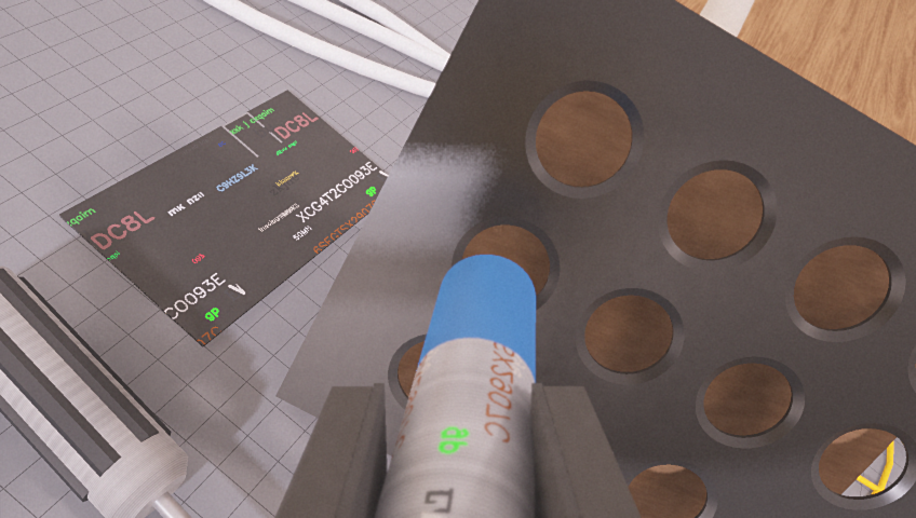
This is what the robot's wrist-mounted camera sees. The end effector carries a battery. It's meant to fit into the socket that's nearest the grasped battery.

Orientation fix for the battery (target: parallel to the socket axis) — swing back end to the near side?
Yes
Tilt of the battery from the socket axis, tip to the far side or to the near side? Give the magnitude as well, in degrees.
Near side, 8°
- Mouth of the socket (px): (505, 269)
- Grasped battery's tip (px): (487, 296)
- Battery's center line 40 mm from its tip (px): (457, 510)
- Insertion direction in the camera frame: [0.09, -0.31, 0.94]
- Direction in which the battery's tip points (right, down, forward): [0.11, -0.44, 0.89]
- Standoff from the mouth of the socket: 13.7 mm
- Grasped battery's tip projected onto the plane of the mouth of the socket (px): (491, 266)
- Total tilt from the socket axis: 8°
